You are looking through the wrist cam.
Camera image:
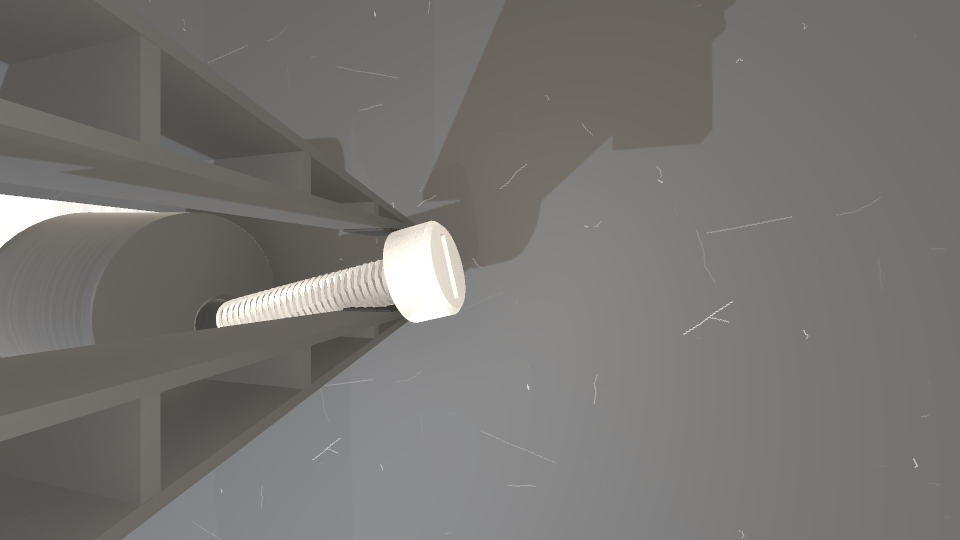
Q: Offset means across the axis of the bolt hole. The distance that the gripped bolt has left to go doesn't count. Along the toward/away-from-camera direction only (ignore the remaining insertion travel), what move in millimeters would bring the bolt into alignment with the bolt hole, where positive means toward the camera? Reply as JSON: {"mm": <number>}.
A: {"mm": -1.4}

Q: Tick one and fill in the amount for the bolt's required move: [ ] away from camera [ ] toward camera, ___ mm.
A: Away from camera, 1.4 mm

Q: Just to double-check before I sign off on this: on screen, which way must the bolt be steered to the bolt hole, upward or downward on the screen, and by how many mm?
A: Downward, 0.9 mm

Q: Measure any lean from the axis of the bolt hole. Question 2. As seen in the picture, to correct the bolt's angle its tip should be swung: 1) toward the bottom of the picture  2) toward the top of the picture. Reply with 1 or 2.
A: 2

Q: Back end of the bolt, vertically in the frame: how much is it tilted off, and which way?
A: 16°, up
